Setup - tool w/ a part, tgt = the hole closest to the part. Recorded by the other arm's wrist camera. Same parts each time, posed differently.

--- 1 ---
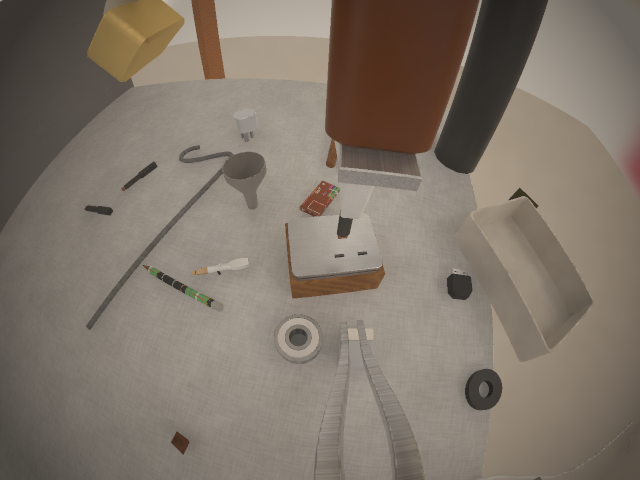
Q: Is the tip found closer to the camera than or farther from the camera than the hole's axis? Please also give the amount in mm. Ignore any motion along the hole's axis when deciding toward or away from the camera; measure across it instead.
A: 0.0 mm
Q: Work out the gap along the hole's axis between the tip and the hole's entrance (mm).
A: 25.5

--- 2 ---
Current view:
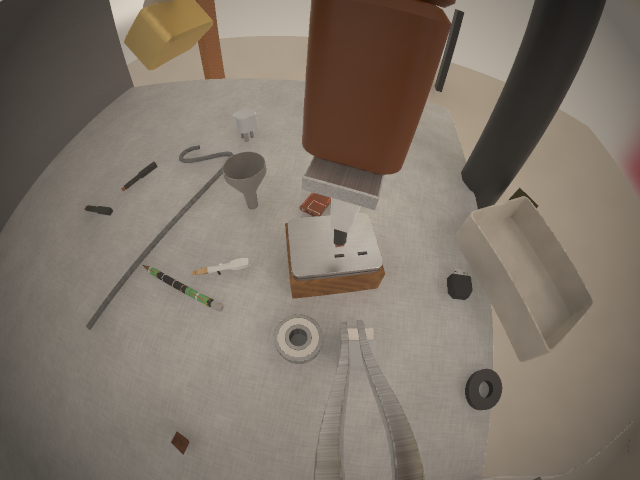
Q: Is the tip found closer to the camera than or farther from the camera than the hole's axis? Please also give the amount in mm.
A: 1.1 mm closer
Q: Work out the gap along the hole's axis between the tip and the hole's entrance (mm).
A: 16.0

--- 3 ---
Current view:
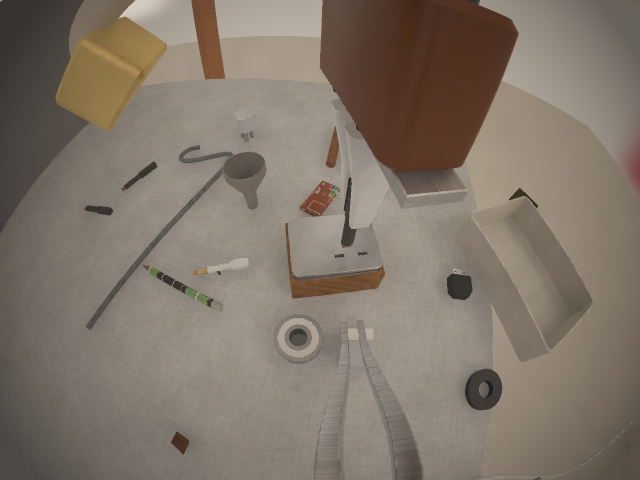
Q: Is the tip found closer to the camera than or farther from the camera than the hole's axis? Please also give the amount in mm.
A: 3.1 mm closer
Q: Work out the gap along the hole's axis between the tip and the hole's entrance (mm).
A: 20.1
